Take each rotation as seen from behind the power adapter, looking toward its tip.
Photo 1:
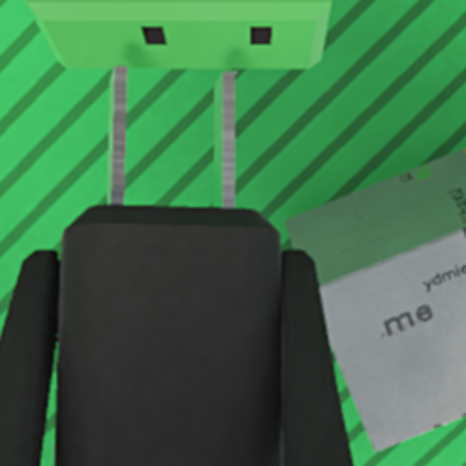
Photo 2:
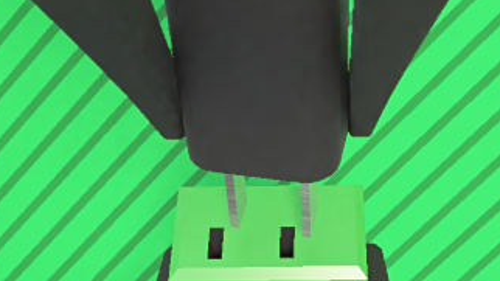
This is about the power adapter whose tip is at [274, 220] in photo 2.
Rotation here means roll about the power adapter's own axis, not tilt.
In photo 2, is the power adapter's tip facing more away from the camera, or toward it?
Away
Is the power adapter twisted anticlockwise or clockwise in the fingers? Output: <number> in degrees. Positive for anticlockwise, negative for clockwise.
-11
